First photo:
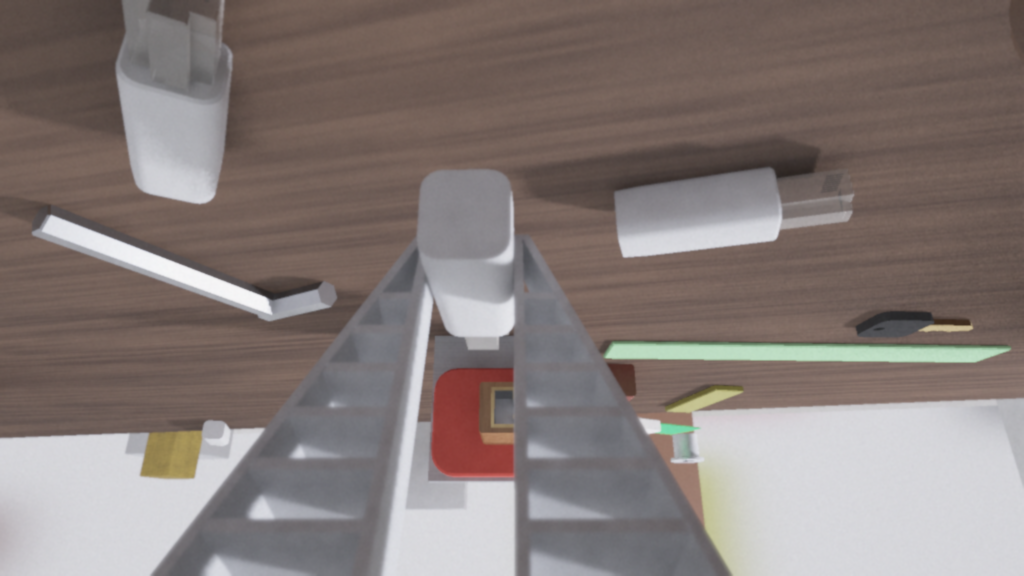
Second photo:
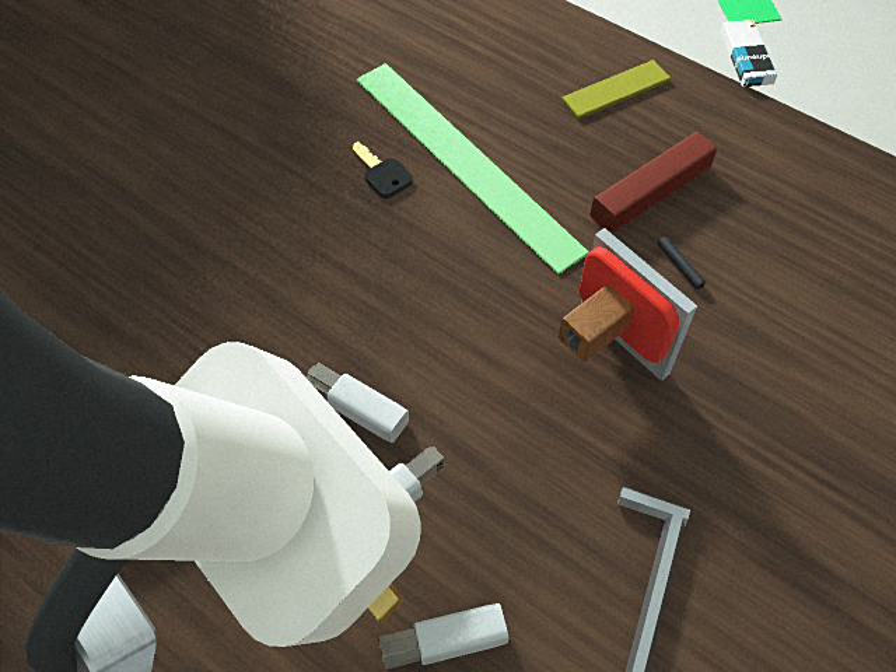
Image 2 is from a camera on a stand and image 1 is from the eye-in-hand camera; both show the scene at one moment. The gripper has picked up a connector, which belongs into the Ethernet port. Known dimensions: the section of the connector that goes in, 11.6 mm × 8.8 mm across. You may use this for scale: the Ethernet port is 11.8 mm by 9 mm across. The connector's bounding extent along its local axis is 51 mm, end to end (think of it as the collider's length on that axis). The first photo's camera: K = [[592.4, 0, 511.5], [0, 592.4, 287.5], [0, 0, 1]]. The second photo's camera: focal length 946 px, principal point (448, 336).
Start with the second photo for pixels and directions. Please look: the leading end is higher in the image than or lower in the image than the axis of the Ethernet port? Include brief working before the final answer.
Leading end at (439, 457), Ethernet port at (573, 340)
Gap along the axis ≈ 81.8 mm
Pushed straight in, it lands at (578, 348)
Its miss has a component of 9.4 px down in the image
Scale that way ≈ 2.24 px/mm
Offset = 9.4 / 2.24 = 4.2 mm
So: lower

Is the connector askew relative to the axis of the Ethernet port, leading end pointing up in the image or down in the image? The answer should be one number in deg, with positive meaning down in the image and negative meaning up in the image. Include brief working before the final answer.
Leading end at (439, 457)
10 mm back along its center line: (420, 471)
If it were straight, that would be at (420, 471)
The difference has a component of 0.2 px down in the image
At about 2.42 px/mm, that's 0.2 / 2.42 = 0.1 mm
Its rear end leans asin(0.1 / 10) = 1° that way, so its leading end points up in the image
So: -1

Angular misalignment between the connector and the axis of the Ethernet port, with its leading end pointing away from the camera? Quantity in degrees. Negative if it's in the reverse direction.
0
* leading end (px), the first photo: (483, 324)
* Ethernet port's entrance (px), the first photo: (504, 406)
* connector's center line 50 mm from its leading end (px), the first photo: (465, 215)
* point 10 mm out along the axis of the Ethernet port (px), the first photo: (503, 401)
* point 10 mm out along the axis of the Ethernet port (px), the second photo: (557, 353)
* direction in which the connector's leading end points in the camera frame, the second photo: [0.75, -0.56, 0.35]
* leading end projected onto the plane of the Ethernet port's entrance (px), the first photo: (494, 399)
